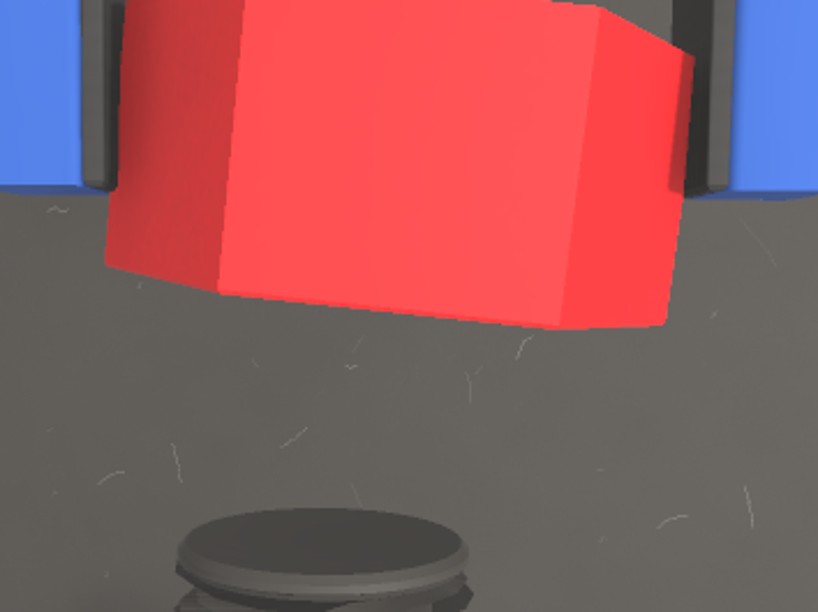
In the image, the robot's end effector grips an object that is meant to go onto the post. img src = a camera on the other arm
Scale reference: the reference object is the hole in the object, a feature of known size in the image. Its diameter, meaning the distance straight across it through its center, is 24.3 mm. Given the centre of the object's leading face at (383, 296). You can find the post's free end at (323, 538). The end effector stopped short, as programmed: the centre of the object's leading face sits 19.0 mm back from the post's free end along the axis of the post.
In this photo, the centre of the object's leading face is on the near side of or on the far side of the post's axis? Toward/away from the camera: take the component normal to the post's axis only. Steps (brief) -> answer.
Leading end at (383, 296), post at (323, 538)
Gap along the axis ≈ 19.0 mm
Pushed straight on, it lands at (380, 531)
Its miss has a component of 7.8 px to the far side
Scale that way ≈ 2.99 px/mm
Offset = 7.8 / 2.99 = 2.6 mm
Answer: Far side

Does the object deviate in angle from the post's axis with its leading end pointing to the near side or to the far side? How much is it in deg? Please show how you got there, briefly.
Leading end at (383, 296)
20 mm back along its center line: (412, 36)
If it were straight, that would be at (387, 35)
The difference has a component of 0.4 px to the far side
At about 1.67 px/mm, that's 0.4 / 1.67 = 0.2 mm
Its tail end leans asin(0.2 / 20) = 1° that way, so its leading end points to the near side
Answer: Near side, 1°

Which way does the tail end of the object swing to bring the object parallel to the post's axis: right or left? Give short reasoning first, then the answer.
Leading end at (383, 296)
20 mm back along its center line: (412, 36)
If it were straight, that would be at (387, 35)
The difference has a component of 25.2 px right
At about 13.05 px/mm, that's 25.2 / 13.05 = 1.9 mm
Its tail end leans asin(1.9 / 20) = 5° that way, so its leading end points left
Answer: Left

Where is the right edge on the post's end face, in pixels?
(461, 540)

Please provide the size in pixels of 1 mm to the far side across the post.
3.1
